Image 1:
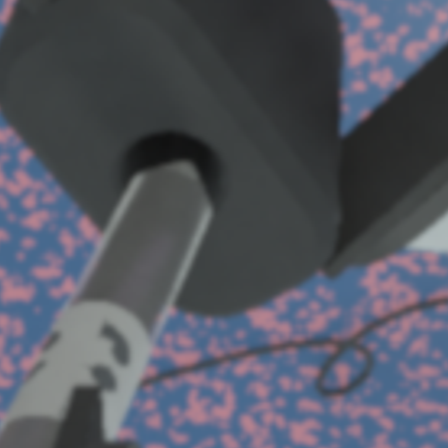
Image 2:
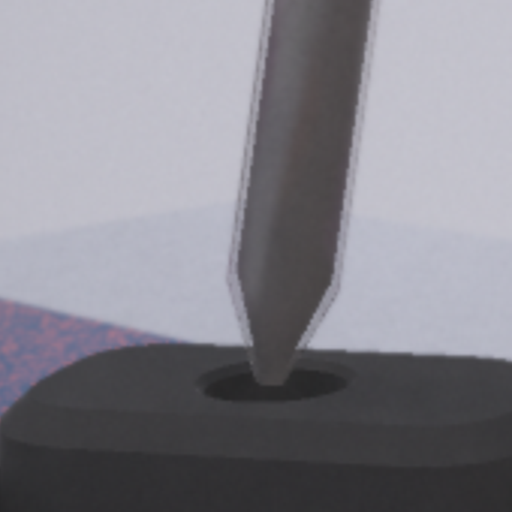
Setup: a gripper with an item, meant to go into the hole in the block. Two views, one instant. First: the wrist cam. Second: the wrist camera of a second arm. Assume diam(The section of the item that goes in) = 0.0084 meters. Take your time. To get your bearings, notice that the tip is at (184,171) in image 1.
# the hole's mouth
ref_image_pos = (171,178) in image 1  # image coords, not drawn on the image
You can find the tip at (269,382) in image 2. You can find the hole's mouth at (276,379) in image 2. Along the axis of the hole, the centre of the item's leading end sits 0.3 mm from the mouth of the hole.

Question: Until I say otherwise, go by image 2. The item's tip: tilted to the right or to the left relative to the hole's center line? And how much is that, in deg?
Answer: 8° left
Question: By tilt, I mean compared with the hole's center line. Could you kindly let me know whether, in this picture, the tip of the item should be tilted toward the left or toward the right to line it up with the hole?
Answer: The tip should be tilted toward the right.
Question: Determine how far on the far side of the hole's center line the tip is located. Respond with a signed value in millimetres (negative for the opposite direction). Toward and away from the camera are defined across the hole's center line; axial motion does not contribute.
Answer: -1.8
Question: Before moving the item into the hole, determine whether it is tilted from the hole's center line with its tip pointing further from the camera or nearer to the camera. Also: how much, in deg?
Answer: 0°
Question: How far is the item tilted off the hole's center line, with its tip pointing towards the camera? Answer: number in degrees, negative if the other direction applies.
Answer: 0
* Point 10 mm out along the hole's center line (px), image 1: (160,233)
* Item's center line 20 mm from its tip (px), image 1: (136,270)
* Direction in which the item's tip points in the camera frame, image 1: [0.11, -0.40, 0.91]
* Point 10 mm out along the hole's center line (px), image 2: (275,250)
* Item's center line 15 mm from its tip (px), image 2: (297,187)
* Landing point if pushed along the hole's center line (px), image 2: (269,386)
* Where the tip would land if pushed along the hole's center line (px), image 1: (184,169)
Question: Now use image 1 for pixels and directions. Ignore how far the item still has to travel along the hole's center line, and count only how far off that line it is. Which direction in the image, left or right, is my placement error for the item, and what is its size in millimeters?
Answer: Right, 1.2 mm
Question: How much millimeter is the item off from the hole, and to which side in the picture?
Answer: 1.2 mm to the right
